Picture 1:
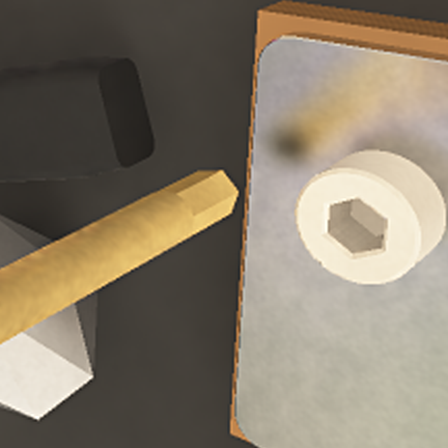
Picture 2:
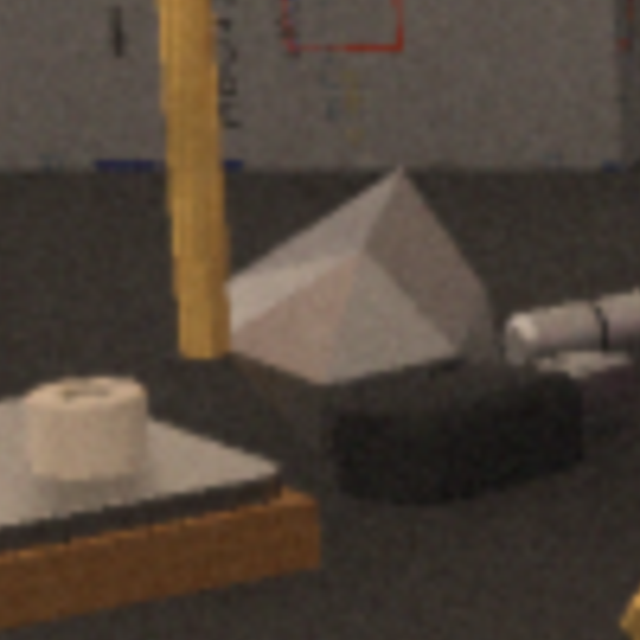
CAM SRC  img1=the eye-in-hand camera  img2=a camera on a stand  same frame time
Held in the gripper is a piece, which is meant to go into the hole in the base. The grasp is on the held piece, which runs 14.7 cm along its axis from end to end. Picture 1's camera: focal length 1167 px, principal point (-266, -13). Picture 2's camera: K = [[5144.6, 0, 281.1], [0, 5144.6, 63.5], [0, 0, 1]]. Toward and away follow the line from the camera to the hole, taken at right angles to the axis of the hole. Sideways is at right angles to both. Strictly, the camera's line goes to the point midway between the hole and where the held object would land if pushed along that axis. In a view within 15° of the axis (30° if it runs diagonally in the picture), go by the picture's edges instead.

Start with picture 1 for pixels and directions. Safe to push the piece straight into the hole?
Not yet. Twist the piece 14° counterclockwise, as seen from its rear end. Shift the piece 10 mm down in the image and 8 mm closer to the camera. Then push it straight in.

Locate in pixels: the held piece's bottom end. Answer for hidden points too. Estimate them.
(215, 191)

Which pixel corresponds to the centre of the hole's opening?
(353, 227)

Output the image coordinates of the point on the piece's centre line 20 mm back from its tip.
(115, 244)

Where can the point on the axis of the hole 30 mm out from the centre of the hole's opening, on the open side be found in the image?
(203, 339)

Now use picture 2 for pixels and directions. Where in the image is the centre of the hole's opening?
(85, 391)

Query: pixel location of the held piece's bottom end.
(206, 354)

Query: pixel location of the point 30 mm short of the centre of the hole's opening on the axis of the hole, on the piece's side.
(62, 80)

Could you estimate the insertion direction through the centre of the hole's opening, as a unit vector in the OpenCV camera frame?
[0.07, 0.99, 0.15]

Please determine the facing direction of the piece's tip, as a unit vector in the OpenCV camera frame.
[0.06, 0.98, 0.18]

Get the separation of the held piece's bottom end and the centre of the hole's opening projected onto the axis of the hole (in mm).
2

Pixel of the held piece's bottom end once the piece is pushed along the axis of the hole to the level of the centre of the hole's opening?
(207, 371)

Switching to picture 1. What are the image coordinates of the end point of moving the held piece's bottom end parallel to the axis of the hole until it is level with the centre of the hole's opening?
(223, 186)
